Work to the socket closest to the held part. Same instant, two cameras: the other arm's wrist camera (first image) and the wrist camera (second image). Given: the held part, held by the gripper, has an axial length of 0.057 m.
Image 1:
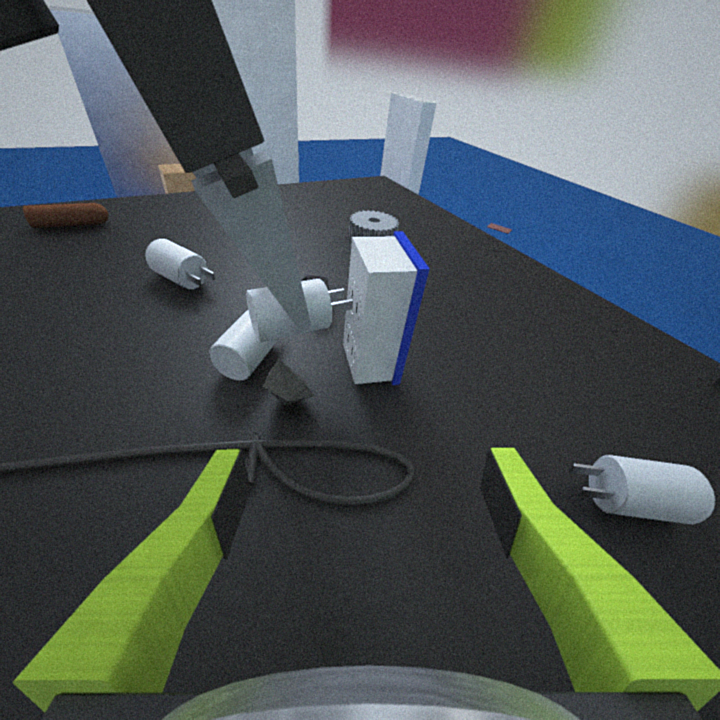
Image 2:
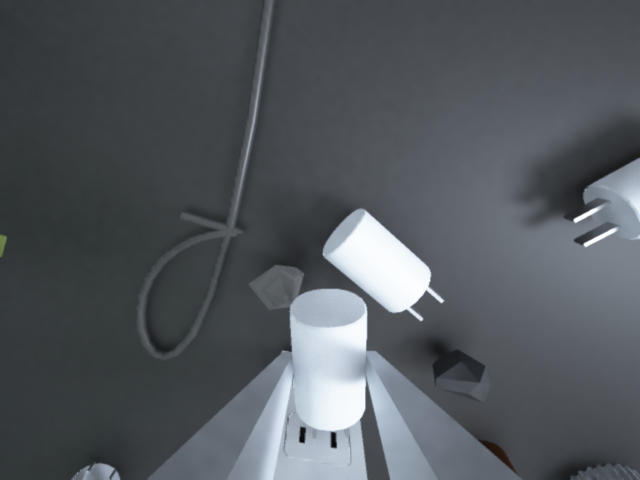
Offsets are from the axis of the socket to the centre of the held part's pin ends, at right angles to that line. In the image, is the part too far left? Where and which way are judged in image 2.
No
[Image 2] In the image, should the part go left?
Yes
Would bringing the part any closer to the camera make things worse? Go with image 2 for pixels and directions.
No
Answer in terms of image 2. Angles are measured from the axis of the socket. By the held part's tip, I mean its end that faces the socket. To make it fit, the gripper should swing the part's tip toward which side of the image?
Left
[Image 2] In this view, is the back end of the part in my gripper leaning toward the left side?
Yes
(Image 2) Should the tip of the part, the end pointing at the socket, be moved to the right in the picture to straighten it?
No
